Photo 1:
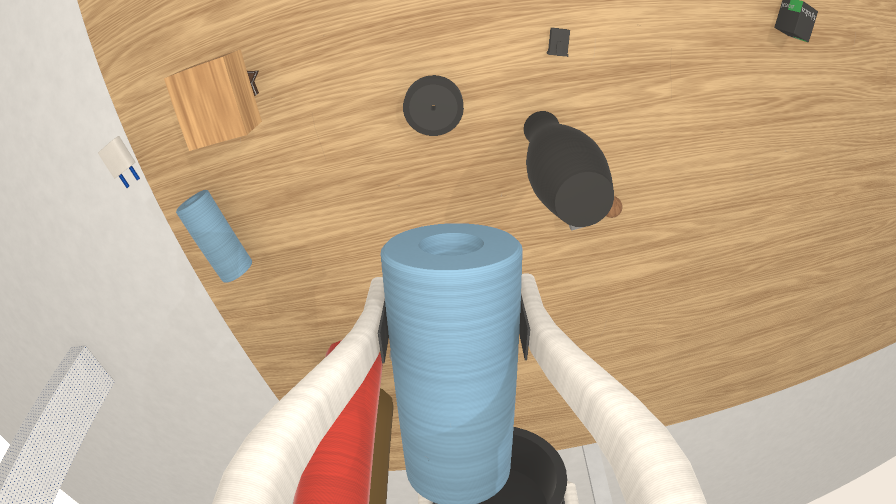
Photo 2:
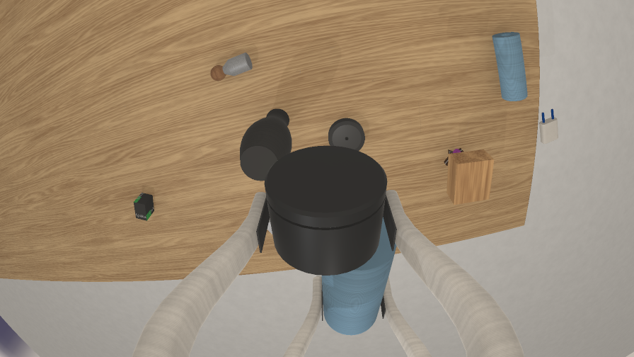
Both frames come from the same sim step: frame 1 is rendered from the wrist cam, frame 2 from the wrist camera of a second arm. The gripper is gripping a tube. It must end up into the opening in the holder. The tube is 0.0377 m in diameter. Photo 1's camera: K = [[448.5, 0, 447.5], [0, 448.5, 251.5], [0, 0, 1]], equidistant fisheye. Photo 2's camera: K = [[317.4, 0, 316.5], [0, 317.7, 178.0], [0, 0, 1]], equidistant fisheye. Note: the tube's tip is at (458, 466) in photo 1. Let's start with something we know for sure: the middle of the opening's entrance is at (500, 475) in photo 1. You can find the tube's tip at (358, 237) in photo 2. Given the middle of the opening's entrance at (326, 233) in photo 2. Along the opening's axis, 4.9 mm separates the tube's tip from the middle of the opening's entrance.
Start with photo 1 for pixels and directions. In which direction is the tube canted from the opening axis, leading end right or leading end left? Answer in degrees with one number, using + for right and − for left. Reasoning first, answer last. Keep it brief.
Leading end at (458, 466)
50 mm back along its center line: (454, 355)
If it were straight, that would be at (456, 367)
The difference has a component of 3.0 px left
At about 3.4 px/mm, that's 3.0 / 3.4 = 0.9 mm
Its back end leans asin(0.9 / 50) = 1° that way, so its leading end points right
Answer: +1
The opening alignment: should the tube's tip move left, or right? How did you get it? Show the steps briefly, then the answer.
Leading end at (458, 466), opening at (500, 475)
Gap along the axis ≈ 4.9 mm
Pushed straight in, it lands at (458, 473)
Its miss has a component of 42.3 px left
Scale that way ≈ 2.71 px/mm
Offset = 42.3 / 2.71 = 15.6 mm
Answer: right
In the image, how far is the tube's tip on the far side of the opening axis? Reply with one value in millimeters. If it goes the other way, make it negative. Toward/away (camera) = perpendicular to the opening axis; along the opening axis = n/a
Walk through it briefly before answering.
Photo 1: leading end at (458, 466), opening at (500, 475)
Photo 2: leading end at (358, 237), opening at (326, 233)
Let g be the gap along the axis, d the offset away from photo 1's camera, and s the offset to the right in photo 1
s ≈ -15.6 mm
In photo 1 it looks 2.0 mm out along the axis: 0.55 g + 0.83 d + 0.07 s = 2.0
In photo 2 it looks 2.2 mm out along the axis: 0.71 g - 0.7 d + 0.06 s = 2.2
Solving: g = 4.9 mm, d = 0.5 mm
Answer: +0.5
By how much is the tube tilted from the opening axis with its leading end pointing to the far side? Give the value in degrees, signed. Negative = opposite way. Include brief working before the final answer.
Leading end at (458, 466)
50 mm back along its center line: (454, 355)
If it were straight, that would be at (456, 367)
The difference has a component of 13.3 px to the far side
At about 2.26 px/mm, that's 13.3 / 2.26 = 5.9 mm
Its back end leans asin(5.9 / 50) = 7° that way, so its leading end points to the near side
Answer: -7
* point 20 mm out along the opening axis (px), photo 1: (503, 443)
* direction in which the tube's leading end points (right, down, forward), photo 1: [0.03, 0.93, 0.36]
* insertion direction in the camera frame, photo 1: [0.03, 0.88, 0.47]
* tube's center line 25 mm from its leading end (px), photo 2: (355, 265)
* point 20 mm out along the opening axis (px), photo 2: (326, 261)
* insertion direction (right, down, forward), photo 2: [-0.03, -0.82, -0.57]
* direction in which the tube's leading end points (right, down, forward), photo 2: [-0.04, -0.75, -0.66]
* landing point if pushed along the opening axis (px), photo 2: (359, 230)
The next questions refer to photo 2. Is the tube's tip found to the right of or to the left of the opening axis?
right
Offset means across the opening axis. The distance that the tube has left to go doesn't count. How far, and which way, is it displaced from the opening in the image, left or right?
15.3 mm right
